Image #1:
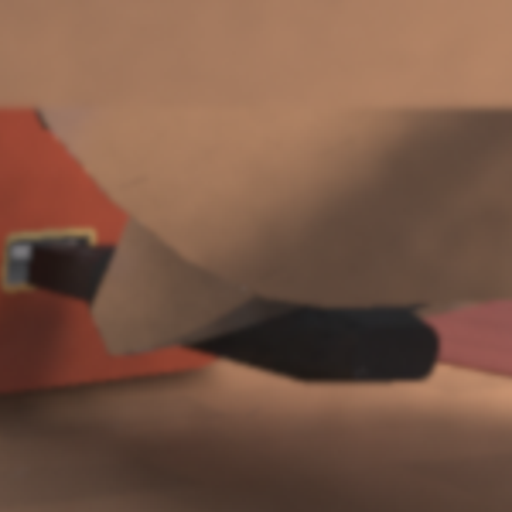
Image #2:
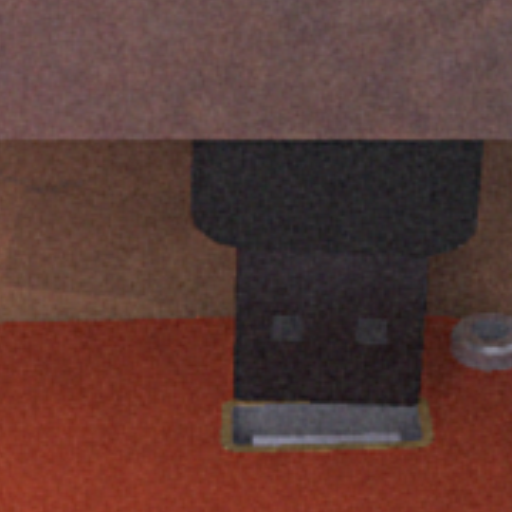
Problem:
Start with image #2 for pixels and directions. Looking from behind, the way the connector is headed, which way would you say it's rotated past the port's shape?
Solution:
Clockwise.

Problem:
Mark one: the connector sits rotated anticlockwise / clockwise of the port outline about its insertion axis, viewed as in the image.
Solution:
clockwise

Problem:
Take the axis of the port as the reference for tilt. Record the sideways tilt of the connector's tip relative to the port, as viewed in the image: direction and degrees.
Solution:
Left, 2°

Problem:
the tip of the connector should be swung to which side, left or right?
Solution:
right

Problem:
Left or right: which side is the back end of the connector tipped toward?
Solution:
Right
